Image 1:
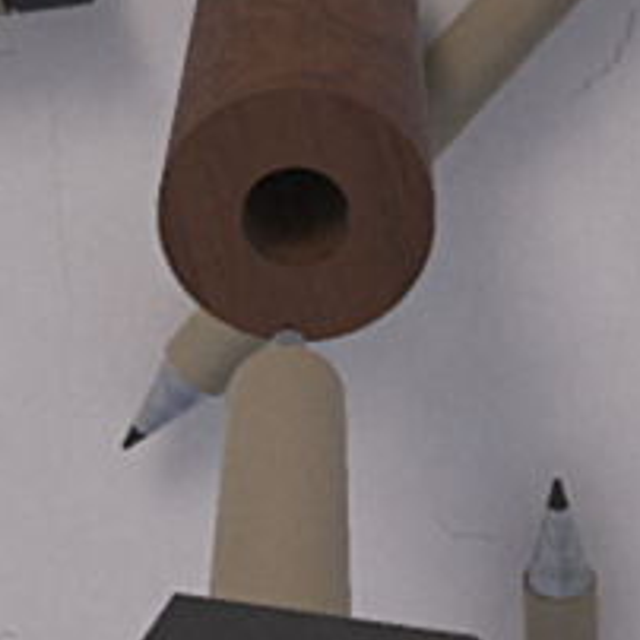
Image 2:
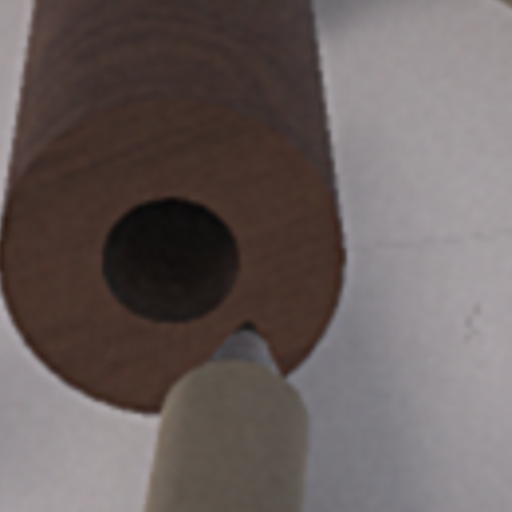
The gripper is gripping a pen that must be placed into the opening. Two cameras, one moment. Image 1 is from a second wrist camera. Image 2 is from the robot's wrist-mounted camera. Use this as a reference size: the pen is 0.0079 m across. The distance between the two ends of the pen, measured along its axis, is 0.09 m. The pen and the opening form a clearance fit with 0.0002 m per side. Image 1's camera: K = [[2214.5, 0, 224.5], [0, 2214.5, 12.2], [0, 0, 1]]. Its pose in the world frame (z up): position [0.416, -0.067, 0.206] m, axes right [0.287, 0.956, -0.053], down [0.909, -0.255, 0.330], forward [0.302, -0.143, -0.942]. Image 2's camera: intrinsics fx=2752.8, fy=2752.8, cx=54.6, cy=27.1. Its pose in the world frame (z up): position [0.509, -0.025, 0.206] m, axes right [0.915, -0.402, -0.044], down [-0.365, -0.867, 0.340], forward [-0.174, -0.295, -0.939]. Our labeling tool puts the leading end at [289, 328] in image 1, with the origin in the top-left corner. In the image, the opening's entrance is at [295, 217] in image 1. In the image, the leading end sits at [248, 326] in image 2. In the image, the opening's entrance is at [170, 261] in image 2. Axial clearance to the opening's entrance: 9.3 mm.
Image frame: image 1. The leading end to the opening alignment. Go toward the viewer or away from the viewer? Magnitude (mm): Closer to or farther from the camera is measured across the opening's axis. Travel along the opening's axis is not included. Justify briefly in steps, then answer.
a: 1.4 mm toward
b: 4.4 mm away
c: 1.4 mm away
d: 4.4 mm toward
Image 1: leading end at [289, 328], opening at [295, 217]
Image 2: leading end at [248, 326], opening at [170, 261]
Let g be the gap along the axis, d the offset away from image 1's camera, and s the offset to the right in image 1
s ≈ -0.1 mm
In image 1 it looks 7.9 mm out along the axis: 0.42 g + 0.91 d = 7.9
In image 2 it looks 4.4 mm across the axis (right is positive): 1.0 d - 0.08 s = 4.4
Solving: g = 9.3 mm, d = 4.4 mm
Final answer: d
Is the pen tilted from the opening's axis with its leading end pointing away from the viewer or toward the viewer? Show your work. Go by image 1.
Leading end at [289, 328]
30 mm back along its center line: [282, 530]
If it were straight, that would be at [276, 565]
The difference has a component of 35.0 px toward the viewer
At about 14.7 px/mm, that's 35.0 / 14.7 = 2.4 mm
Its back end leans asin(2.4 / 30) = 5° that way, so its leading end points away from the viewer
Final answer: away
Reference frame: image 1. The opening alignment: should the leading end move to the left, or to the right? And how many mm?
right, 0.1 mm
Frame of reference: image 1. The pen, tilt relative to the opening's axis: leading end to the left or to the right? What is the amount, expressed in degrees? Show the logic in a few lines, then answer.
Leading end at [289, 328]
30 mm back along its center line: [282, 530]
If it were straight, that would be at [276, 565]
The difference has a component of 4.0 px to the right
At about 17.04 px/mm, that's 4.0 / 17.04 = 0.2 mm
Its back end leans asin(0.2 / 30) = 0° that way
Final answer: 0°
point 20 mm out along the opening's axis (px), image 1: [289, 343]
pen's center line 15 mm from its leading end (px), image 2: [231, 453]
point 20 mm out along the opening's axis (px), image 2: [169, 419]
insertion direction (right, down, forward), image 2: [0.04, -0.34, 0.94]
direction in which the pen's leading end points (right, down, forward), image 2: [0.12, -0.34, 0.93]
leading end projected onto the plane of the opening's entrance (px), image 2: [244, 257]
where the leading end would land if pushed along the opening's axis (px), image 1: [292, 271]
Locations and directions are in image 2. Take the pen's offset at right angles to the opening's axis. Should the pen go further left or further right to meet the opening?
left
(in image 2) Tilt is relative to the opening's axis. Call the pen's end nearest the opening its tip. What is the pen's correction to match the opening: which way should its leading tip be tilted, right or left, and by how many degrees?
Left, 5 degrees
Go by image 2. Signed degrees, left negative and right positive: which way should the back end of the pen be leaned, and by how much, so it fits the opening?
+5°
